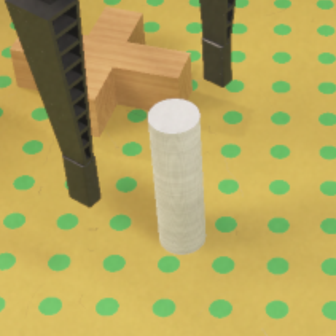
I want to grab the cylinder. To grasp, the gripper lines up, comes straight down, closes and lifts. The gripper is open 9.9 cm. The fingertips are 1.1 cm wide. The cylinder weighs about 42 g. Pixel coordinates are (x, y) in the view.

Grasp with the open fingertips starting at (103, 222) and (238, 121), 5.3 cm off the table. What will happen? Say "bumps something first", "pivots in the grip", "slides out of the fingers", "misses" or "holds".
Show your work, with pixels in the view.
Way in: clear.
The fingers overlap it by 3.8 cm from their tips.
Width at the pads: 2.5 cm
Once gripped, the pads press on it head-on.
Weight: about 42 g
Center of mass: (178, 179), 0.2 cm horizontally from the middle of where it's gripped
The pads can hold that.
Answer: holds
